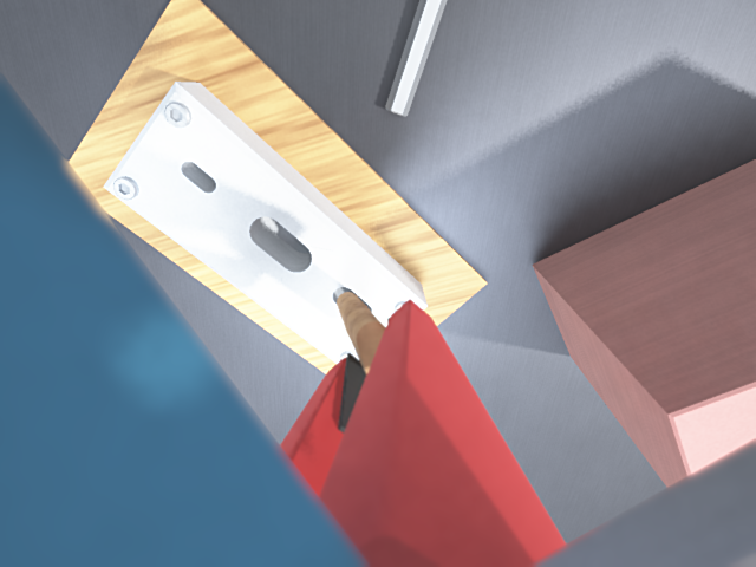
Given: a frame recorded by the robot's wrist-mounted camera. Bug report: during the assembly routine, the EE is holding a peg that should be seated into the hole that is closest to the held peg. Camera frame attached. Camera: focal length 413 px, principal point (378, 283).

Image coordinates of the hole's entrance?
(352, 304)

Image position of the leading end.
(352, 315)

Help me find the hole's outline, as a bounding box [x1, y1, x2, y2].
[332, 287, 372, 321]

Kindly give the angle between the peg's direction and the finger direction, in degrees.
20.8

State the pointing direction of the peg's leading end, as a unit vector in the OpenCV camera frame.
[-0.18, -0.11, 0.98]

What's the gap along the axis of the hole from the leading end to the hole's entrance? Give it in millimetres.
6.9 mm

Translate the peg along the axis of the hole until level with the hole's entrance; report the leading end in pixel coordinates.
(353, 304)

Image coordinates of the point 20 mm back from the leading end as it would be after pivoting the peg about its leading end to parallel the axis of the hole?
(348, 353)

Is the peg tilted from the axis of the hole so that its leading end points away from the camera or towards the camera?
away

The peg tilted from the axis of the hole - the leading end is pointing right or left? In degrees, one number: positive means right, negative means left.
-7.9

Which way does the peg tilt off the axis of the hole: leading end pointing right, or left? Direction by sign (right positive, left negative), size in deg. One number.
-7.9

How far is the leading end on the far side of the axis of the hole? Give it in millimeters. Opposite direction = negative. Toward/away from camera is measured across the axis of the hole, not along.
-0.1

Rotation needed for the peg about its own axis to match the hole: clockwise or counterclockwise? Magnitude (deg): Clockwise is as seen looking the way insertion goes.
29.7° counterclockwise

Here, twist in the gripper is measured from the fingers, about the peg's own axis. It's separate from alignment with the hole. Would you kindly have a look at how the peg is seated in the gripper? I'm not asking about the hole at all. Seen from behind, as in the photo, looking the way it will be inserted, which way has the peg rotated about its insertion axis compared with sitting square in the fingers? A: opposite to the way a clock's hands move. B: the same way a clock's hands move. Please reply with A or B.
B

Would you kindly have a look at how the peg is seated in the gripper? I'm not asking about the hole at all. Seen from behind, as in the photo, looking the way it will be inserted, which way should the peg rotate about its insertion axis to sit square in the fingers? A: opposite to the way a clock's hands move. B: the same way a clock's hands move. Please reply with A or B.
A
